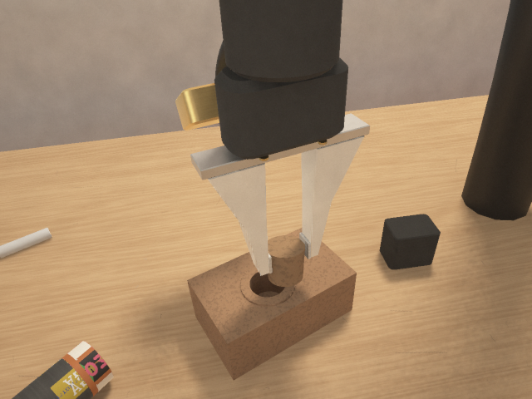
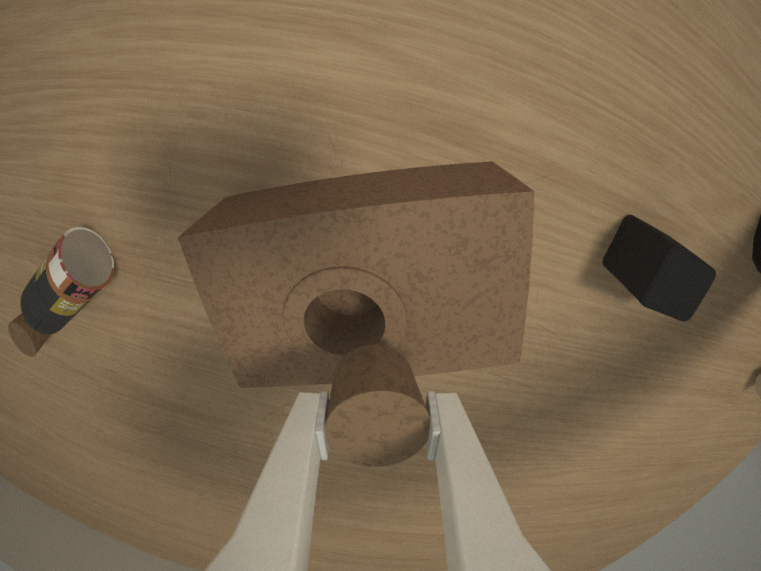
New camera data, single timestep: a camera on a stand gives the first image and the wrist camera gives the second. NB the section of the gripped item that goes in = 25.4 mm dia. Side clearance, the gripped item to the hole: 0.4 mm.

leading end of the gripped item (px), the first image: (285, 275)
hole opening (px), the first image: (267, 282)
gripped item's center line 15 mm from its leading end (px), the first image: (285, 257)
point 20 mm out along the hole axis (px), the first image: (266, 263)
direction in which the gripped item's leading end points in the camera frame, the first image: [0.05, 0.89, 0.45]
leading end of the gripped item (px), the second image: (373, 378)
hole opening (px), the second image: (344, 324)
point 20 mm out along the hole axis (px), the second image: (338, 367)
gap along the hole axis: 13.2 mm
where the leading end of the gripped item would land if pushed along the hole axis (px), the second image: (373, 350)
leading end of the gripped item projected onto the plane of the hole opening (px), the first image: (285, 288)
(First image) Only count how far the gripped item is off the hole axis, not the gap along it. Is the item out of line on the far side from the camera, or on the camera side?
On the camera side, 6.0 mm.
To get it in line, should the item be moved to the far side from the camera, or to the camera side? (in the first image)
To the far side from the camera, 6.0 mm.
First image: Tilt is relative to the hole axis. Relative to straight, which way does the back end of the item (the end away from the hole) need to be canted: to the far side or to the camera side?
Camera side
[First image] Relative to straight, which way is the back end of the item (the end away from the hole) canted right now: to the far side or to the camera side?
Far side
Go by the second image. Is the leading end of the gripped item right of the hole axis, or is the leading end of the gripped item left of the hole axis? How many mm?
10.0 mm right
